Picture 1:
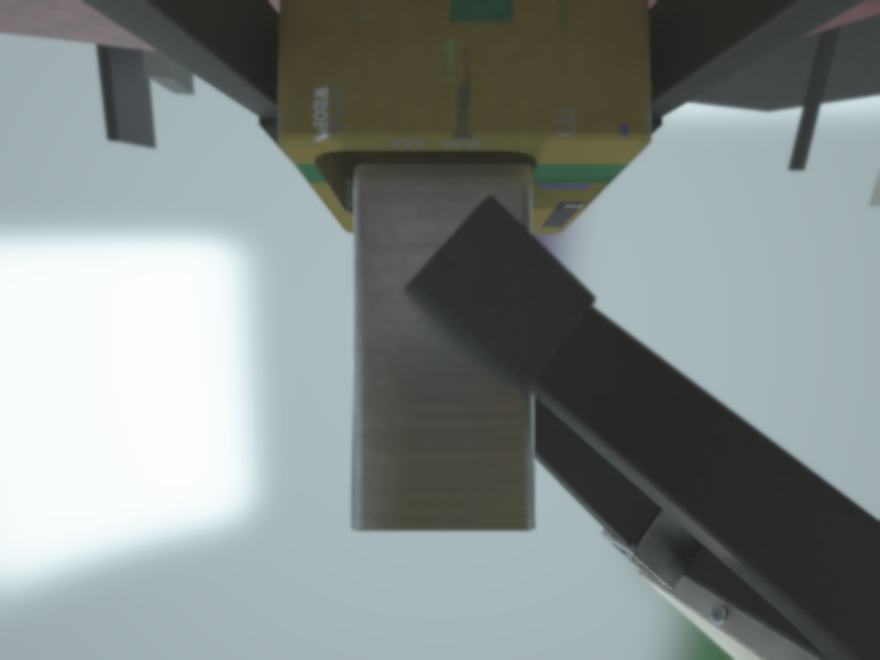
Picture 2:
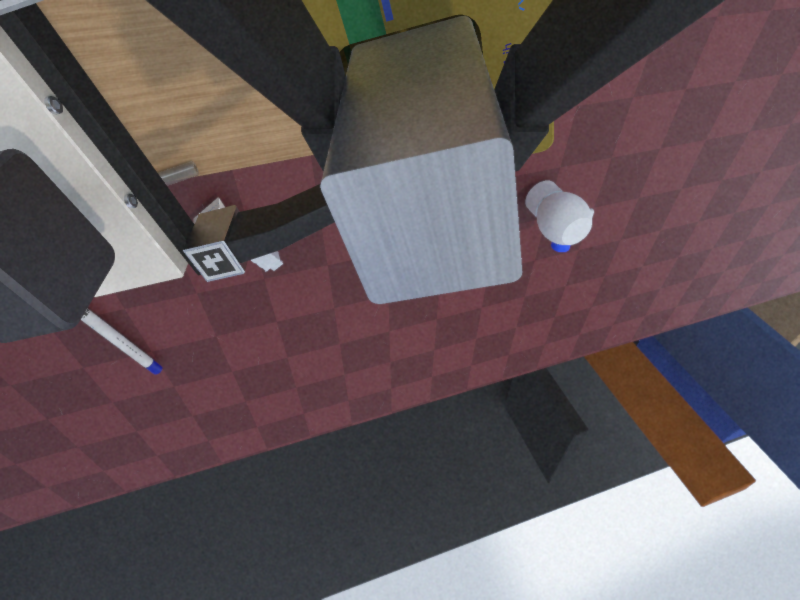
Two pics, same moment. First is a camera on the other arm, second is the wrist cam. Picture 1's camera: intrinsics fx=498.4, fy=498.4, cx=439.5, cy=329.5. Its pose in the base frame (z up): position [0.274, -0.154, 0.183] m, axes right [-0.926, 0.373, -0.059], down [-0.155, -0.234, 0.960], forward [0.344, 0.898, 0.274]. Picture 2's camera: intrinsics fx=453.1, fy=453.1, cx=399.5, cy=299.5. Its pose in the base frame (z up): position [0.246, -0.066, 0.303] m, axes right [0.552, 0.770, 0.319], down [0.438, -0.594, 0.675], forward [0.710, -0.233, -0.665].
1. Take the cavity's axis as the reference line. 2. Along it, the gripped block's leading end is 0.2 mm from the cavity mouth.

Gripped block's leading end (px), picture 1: [442, 193]
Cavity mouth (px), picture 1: [427, 190]
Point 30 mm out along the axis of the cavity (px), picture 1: [427, 340]
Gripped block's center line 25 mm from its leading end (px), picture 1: [442, 316]
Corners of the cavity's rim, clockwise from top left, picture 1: [306, 150], [543, 150], [510, 216], [349, 216]
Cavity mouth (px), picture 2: [417, 104]
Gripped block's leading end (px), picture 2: [421, 92]
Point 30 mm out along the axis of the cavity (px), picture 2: [420, 159]
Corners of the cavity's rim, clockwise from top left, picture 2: [329, 49], [478, 8], [493, 150], [371, 177]
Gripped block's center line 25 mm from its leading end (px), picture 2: [424, 136]
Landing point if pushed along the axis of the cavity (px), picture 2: [421, 92]
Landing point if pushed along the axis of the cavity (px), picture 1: [442, 192]

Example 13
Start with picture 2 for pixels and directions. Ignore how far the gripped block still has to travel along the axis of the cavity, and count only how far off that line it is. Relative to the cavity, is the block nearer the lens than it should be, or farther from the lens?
Nearer

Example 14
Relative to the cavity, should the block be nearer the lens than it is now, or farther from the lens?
Farther

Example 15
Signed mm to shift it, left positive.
1.2 mm

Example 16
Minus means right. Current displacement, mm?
-1.2 mm

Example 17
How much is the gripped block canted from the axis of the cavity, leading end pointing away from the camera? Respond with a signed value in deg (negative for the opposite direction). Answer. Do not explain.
0

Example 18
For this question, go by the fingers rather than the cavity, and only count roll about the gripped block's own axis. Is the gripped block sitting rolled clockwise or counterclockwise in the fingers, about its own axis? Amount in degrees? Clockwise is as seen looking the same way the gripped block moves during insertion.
13° counterclockwise
